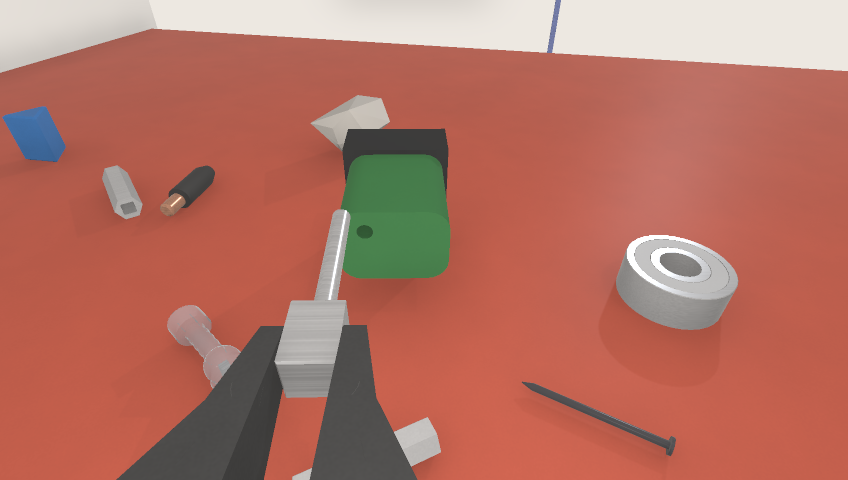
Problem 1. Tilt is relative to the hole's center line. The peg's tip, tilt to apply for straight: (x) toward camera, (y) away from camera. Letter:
y
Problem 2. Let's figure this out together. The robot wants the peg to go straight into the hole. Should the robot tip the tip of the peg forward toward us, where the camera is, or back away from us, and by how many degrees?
Back away from us, 2 degrees.
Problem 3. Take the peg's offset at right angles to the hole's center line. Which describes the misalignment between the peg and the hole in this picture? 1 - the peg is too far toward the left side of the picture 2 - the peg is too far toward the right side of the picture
1
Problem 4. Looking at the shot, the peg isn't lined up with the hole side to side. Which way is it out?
Left
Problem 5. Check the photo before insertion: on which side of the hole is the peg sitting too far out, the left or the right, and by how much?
The left, 8.9 mm
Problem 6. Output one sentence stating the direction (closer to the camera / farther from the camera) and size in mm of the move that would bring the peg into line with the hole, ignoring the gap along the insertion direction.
Move it 13.0 mm farther from the camera.
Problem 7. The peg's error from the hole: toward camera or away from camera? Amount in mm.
Toward camera, 13.0 mm.
